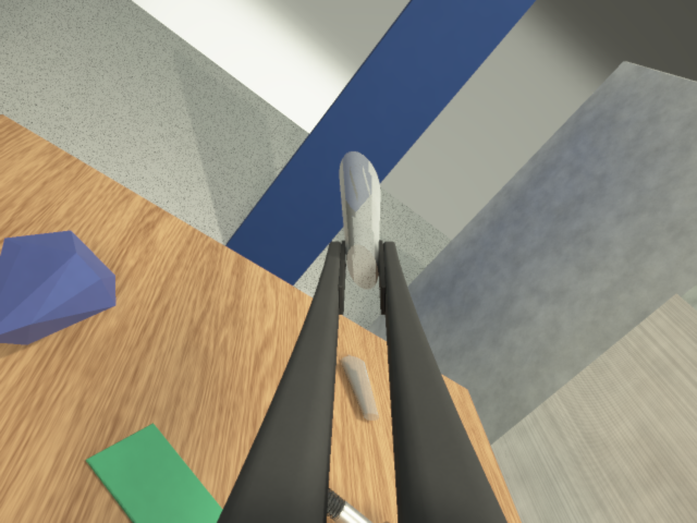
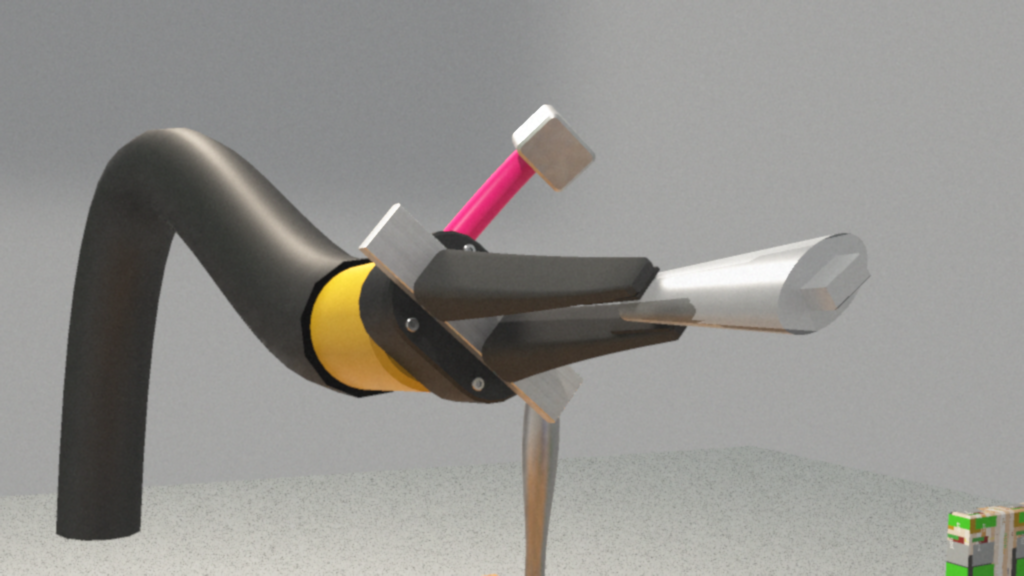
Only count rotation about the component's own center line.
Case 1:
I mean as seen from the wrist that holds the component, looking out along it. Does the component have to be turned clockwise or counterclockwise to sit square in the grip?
Clockwise

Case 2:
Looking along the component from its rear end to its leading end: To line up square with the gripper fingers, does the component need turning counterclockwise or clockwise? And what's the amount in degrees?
15 degrees clockwise
